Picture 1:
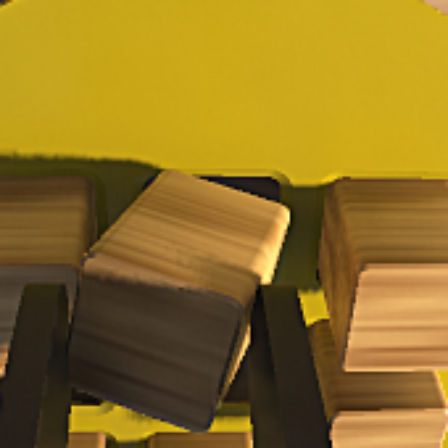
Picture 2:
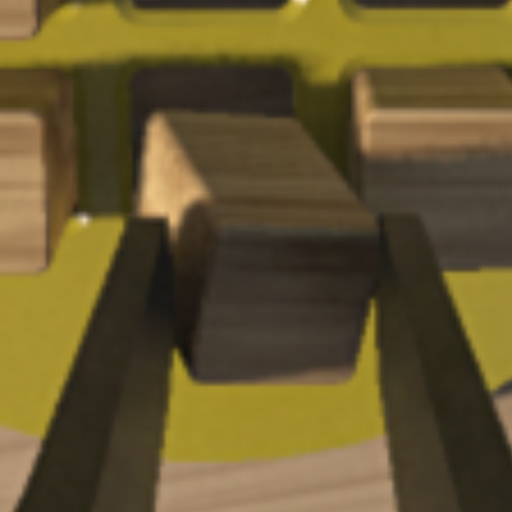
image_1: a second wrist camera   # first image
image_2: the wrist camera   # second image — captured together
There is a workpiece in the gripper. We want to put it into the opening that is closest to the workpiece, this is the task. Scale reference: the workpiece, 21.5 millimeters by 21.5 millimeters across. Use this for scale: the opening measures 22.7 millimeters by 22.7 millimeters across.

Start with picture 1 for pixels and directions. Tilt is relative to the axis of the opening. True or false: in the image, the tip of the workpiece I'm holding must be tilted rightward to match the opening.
False

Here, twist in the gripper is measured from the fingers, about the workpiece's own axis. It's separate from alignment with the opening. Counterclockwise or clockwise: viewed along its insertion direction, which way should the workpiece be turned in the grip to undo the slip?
It should be turned counterclockwise in the grip.

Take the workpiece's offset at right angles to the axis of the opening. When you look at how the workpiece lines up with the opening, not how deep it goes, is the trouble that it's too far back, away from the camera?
No

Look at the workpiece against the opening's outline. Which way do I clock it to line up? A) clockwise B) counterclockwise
B

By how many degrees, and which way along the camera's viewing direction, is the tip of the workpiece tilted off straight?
13° away from the camera

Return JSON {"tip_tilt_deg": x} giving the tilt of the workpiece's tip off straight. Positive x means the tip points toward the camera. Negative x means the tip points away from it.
{"tip_tilt_deg": -13}
